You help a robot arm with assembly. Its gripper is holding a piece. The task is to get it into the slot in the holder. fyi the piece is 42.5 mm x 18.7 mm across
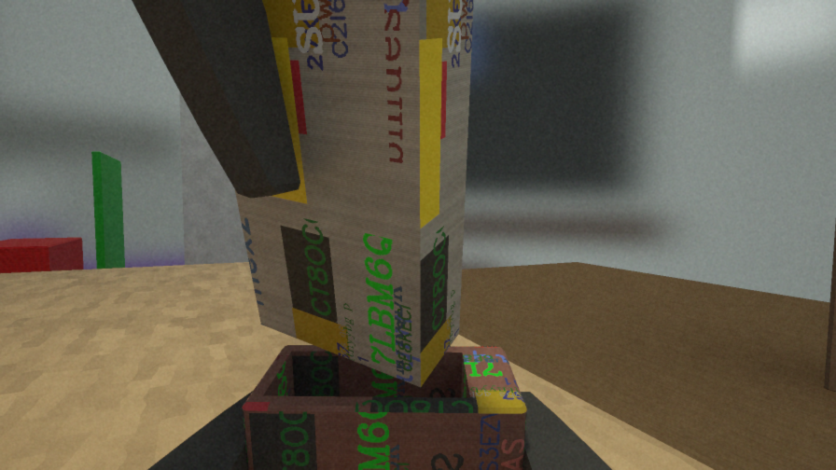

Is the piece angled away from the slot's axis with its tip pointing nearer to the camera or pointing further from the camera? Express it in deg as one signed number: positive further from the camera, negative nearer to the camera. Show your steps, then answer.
If it were straight, the piece would be seen about 66° from end-on
It's seen about 52° from end-on
Its tail end leans 66 - 52 = 14° nearer to the camera, so its tip points further from the camera
So: +14
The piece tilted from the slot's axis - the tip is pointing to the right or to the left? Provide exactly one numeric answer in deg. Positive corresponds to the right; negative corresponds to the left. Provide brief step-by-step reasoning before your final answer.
Tip at (358, 331)
50 mm back along its center line: (341, 112)
If it were straight, that would be at (352, 108)
The difference has a component of 9.6 px to the left
At about 5.14 px/mm, that's 9.6 / 5.14 = 1.9 mm
Its tail end leans asin(1.9 / 50) = 2° that way, so its tip points to the right
So: +2
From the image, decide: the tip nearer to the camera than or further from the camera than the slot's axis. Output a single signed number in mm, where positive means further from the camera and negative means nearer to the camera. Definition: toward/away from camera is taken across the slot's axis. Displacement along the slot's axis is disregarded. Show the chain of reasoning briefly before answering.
Tip at (358, 331), slot at (372, 372)
Gap along the axis ≈ 11.4 mm
Pushed straight in, it lands at (359, 376)
Its miss has a component of 3.7 px nearer to the camera
Scale that way ≈ 2.09 px/mm
Offset = 3.7 / 2.09 = 1.8 mm
So: -1.8
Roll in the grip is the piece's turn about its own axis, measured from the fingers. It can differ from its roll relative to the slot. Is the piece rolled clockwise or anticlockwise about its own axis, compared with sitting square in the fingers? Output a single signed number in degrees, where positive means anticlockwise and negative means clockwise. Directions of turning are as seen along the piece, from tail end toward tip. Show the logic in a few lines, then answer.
Across its tip, its midline runs from (291, 307) to (437, 360)
Square in the fingers, that would run from (292, 307) to (437, 360)
So it's rolled about 1° anticlockwise
So: +1
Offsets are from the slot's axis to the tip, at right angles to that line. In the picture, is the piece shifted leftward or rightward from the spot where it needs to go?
It's shifted leftward.
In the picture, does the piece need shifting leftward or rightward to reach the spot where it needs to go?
It needs shifting rightward.
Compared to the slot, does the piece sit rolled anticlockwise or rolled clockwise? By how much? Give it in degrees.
27° clockwise
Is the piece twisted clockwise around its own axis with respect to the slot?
yes
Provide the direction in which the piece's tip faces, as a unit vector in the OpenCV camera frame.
[0.01, 0.90, 0.43]
